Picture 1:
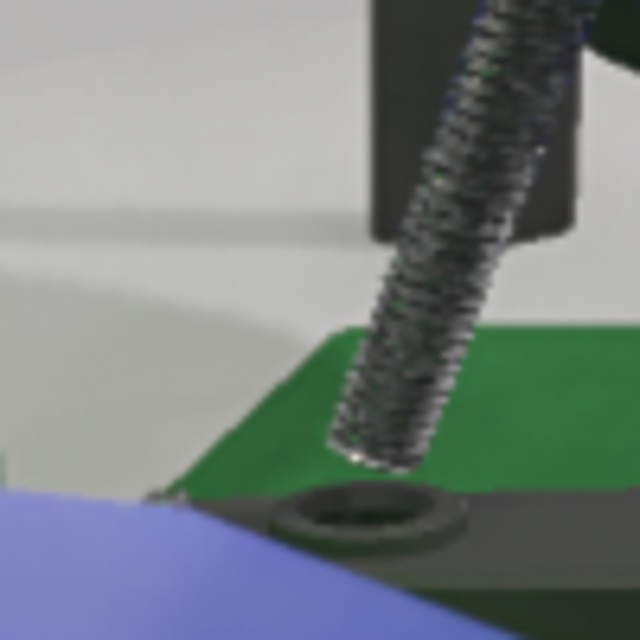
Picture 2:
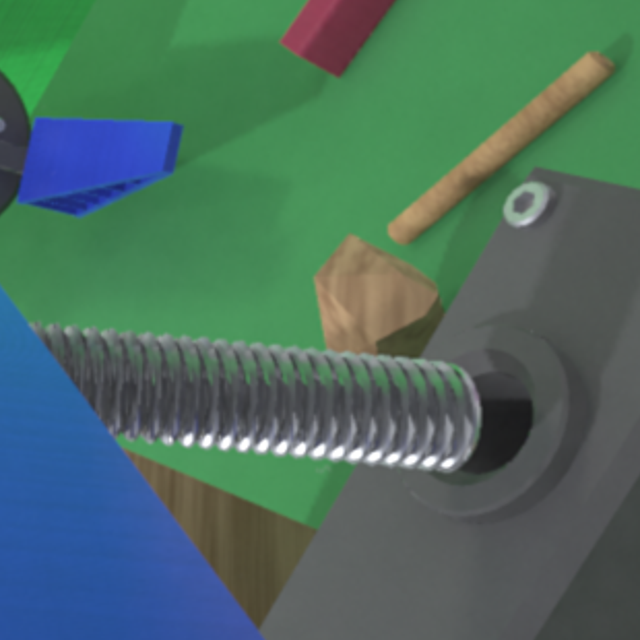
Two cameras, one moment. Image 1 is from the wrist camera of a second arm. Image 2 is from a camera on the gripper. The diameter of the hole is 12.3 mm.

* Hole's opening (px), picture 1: (365, 506)
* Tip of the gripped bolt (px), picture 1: (373, 451)
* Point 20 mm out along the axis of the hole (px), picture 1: (364, 334)
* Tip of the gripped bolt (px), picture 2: (449, 416)
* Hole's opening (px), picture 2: (470, 415)
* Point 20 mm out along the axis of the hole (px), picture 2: (331, 349)
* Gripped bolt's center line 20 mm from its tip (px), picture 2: (270, 399)
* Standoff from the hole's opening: 0.006 m
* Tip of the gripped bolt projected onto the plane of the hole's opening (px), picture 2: (488, 435)
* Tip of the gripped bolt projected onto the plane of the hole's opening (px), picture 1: (374, 497)

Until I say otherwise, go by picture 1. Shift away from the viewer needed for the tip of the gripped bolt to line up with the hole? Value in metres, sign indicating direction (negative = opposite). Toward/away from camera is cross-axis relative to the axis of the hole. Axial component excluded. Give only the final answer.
-0.003

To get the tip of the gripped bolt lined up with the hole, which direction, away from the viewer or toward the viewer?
Toward

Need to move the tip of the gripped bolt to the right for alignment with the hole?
No

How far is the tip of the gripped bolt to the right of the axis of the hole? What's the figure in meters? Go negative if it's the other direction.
0.001

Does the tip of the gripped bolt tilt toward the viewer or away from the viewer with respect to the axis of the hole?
Away

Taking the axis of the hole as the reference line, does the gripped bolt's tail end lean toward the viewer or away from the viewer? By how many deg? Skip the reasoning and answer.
8 deg toward

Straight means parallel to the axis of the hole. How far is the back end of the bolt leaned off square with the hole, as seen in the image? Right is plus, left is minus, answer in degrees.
19°

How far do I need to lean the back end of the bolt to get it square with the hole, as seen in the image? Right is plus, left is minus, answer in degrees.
-19°
